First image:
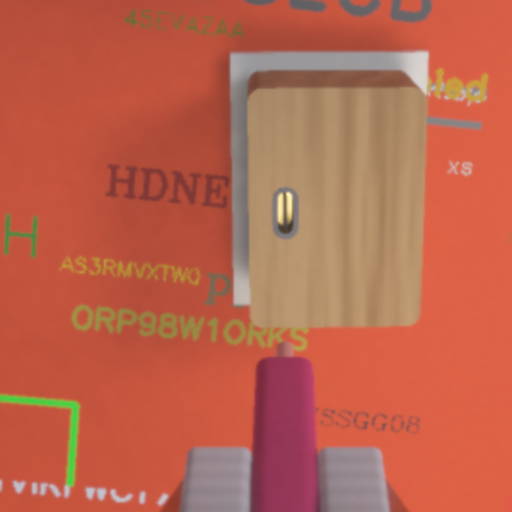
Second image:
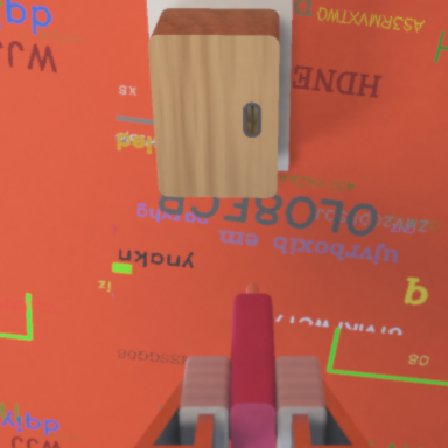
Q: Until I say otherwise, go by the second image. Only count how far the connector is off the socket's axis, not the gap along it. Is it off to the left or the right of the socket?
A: right
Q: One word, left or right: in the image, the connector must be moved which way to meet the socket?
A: left
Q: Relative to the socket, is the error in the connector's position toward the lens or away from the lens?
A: Away from the lens
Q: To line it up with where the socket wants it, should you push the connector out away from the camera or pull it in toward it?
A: Pull in
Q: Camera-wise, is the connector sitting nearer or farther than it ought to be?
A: farther
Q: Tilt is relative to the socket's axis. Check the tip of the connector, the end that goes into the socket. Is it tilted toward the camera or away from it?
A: Away from it
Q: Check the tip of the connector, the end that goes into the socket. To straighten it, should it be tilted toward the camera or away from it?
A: Toward the camera
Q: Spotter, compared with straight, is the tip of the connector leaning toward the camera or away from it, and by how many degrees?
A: Away from the camera, 7°
